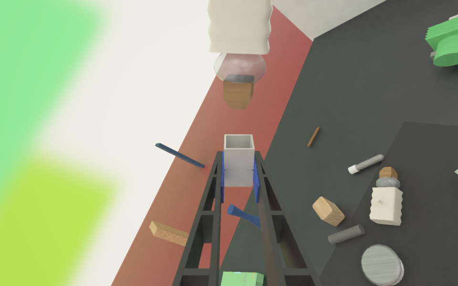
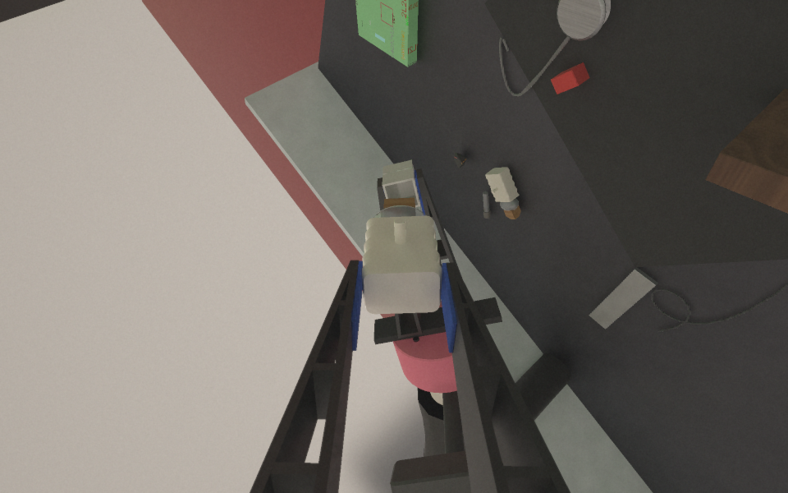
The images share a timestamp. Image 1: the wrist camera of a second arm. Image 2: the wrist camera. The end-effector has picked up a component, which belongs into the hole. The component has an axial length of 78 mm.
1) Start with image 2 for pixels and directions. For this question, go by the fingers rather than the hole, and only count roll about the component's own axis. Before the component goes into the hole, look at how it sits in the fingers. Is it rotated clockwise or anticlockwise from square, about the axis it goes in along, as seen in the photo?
It's rotated anticlockwise from square.

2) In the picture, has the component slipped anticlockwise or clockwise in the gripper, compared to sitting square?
anticlockwise

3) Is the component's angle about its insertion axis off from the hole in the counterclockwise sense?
No.

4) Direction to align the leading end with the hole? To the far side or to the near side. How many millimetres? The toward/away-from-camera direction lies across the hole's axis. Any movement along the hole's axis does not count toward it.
4 mm to the far side

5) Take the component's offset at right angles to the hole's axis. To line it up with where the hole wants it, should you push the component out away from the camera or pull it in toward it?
Push out
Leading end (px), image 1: (238, 106)
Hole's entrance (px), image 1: (238, 141)
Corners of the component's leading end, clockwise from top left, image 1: (233, 103), (246, 104), (244, 109), (230, 108)
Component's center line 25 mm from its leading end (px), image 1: (239, 65)
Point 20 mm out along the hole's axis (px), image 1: (239, 113)
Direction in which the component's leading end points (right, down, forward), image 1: [0.00, 0.86, 0.51]
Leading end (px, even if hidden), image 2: (399, 205)
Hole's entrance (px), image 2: (401, 195)
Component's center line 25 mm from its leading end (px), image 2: (400, 228)
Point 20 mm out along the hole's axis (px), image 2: (402, 210)
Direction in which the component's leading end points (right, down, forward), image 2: [0.00, -0.52, 0.85]
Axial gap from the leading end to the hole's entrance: 23 mm
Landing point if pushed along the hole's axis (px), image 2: (399, 189)
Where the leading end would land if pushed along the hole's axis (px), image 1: (238, 137)
